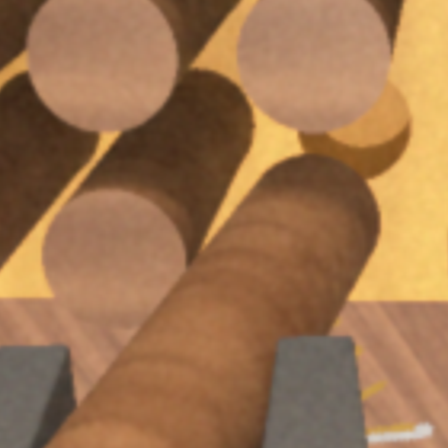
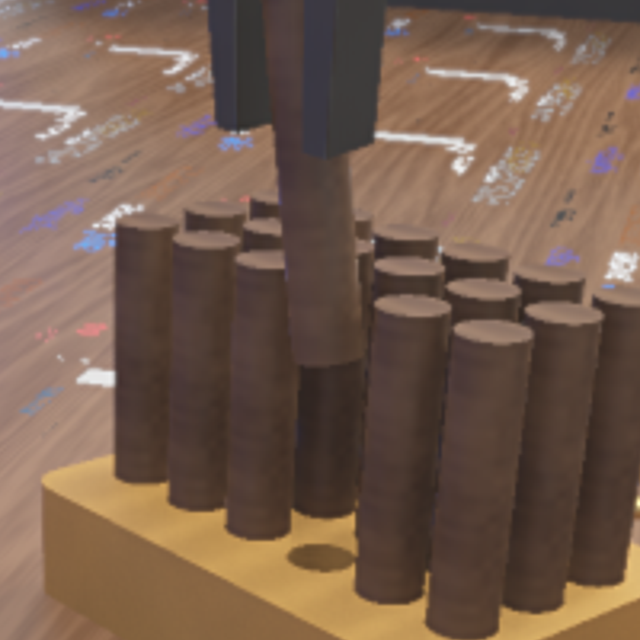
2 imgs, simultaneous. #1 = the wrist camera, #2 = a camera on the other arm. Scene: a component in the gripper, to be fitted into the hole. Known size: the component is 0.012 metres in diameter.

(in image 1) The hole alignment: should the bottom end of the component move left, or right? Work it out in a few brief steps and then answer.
Leading end at (313, 219), hole at (353, 125)
Gap along the axis ≈ 36.5 mm
Pushed straight in, it lands at (341, 125)
Its miss has a component of 12.2 px left
Scale that way ≈ 9.4 px/mm
Offset = 12.2 / 9.4 = 1.3 mm
So: Right

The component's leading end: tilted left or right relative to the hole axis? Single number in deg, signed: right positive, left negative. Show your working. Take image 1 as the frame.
Leading end at (313, 219)
30 mm back along its center line: (225, 352)
If it were straight, that would be at (280, 332)
The difference has a component of 55.6 px left
At about 13.67 px/mm, that's 55.6 / 13.67 = 4.1 mm
Its back end leans asin(4.1 / 30) = 8° that way, so its leading end points right
So: +8

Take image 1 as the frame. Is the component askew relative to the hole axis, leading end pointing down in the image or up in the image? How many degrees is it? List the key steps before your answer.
Leading end at (313, 219)
30 mm back along its center line: (225, 352)
If it were straight, that would be at (280, 332)
The difference has a component of 23.3 px down in the image
At about 12.95 px/mm, that's 23.3 / 12.95 = 1.8 mm
Its back end leans asin(1.8 / 30) = 3° that way, so its leading end points up in the image
So: Up, 3°

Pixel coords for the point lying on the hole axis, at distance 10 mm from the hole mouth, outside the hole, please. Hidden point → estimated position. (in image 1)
(347, 147)

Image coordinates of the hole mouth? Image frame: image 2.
(321, 557)

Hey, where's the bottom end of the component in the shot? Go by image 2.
(328, 356)

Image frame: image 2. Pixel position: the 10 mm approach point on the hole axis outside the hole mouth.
(324, 505)

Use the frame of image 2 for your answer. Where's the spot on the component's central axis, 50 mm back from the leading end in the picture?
(303, 42)

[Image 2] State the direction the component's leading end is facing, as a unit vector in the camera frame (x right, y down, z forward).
[0.11, 0.91, 0.41]

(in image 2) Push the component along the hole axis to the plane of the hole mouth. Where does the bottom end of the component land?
(315, 555)
